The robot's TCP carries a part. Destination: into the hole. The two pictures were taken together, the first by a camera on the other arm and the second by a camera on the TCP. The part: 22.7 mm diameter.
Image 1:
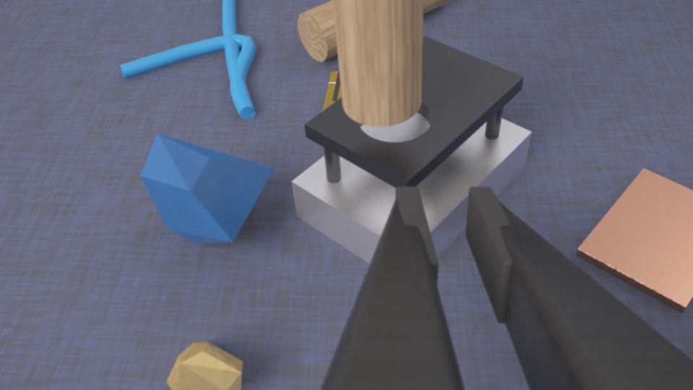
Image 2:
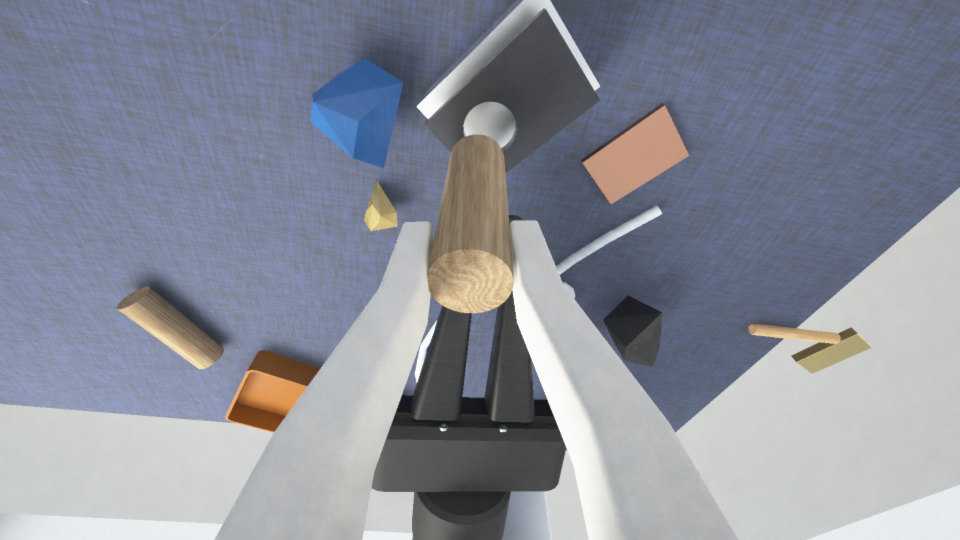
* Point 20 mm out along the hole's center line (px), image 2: (491, 147)
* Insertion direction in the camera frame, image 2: [-0.01, -0.65, 0.76]
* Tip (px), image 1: (381, 100)
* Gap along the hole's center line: 13.7 mm
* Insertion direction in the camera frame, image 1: [0.04, 0.69, 0.72]
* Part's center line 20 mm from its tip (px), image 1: (379, 41)
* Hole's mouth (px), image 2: (489, 130)
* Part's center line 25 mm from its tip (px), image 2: (475, 190)
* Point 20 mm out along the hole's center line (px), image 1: (395, 63)
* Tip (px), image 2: (477, 161)
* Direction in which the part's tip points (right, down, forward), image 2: [0.02, -0.65, 0.76]
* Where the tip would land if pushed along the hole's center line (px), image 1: (382, 136)
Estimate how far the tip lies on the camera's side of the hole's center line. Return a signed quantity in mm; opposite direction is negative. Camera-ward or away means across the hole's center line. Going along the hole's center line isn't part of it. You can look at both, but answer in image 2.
-8.0
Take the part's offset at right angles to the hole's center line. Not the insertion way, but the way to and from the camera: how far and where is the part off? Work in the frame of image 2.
8.0 mm too far from the camera
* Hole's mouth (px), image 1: (394, 117)
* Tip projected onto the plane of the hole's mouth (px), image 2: (477, 148)
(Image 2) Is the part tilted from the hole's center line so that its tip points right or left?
Right
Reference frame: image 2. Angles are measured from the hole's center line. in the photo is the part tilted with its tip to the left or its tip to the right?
right
